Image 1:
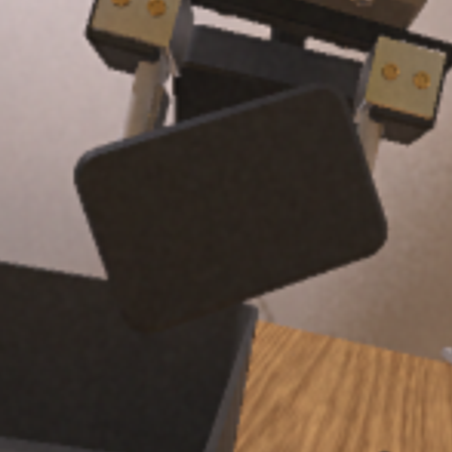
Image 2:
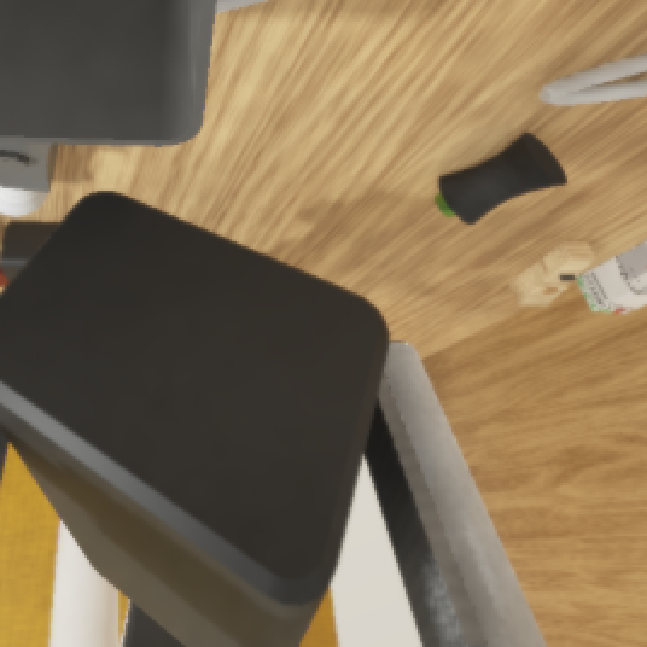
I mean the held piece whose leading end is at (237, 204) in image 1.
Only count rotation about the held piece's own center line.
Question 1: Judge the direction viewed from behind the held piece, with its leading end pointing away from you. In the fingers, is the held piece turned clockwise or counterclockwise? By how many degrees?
clockwise, 32 deg
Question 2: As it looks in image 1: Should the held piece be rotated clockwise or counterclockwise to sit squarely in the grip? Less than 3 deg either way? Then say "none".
clockwise
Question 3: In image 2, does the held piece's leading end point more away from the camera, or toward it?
away
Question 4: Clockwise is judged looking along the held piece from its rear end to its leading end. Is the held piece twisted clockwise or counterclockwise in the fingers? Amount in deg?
clockwise, 32 deg
